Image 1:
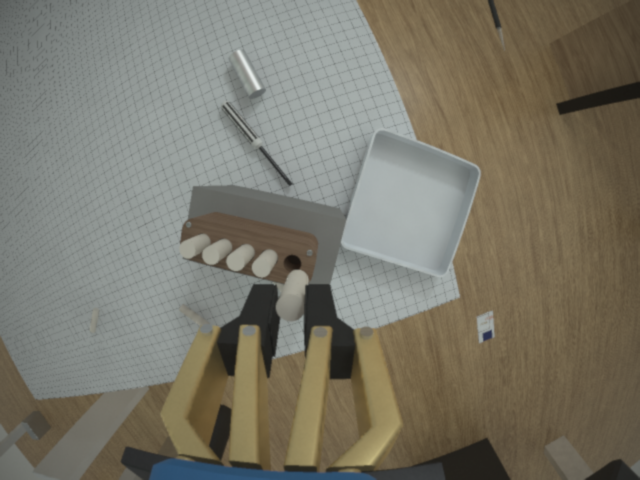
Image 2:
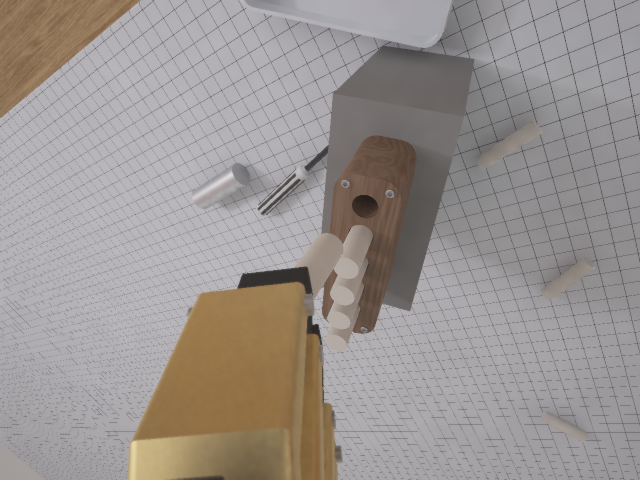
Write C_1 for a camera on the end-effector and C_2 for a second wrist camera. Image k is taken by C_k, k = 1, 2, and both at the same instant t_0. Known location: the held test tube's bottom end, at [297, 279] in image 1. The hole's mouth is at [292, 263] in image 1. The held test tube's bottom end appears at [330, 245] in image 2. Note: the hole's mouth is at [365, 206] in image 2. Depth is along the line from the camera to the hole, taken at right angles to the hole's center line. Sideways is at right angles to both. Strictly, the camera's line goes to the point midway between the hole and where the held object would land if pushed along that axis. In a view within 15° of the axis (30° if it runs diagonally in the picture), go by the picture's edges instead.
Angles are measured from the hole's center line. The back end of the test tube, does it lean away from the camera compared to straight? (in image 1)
No
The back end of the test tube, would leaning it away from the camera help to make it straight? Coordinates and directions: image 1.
Yes
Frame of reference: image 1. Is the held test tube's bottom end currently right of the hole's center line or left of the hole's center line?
right
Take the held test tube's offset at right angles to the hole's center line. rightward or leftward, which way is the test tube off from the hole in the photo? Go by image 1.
rightward
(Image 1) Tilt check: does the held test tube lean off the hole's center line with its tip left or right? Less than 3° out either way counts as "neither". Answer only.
neither
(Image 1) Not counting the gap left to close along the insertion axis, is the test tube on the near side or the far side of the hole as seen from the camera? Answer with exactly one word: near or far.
near
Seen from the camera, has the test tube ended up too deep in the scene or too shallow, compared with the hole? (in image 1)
Too shallow
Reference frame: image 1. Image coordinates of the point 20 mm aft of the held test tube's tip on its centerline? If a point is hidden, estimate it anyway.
[295, 289]
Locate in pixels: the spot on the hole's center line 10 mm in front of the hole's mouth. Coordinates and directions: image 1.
[290, 267]
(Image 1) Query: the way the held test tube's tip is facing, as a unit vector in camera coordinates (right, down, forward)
[0.00, -0.14, 0.99]
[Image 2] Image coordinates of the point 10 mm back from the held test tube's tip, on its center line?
[319, 260]
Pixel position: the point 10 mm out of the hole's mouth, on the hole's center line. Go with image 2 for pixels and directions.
[359, 217]
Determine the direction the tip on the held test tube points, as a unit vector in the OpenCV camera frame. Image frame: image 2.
[0.39, -0.52, 0.76]
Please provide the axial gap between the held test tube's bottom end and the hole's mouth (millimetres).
43.0
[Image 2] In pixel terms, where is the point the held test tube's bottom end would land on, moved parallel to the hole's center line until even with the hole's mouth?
[358, 191]
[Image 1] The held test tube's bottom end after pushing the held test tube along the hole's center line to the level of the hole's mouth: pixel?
[303, 260]
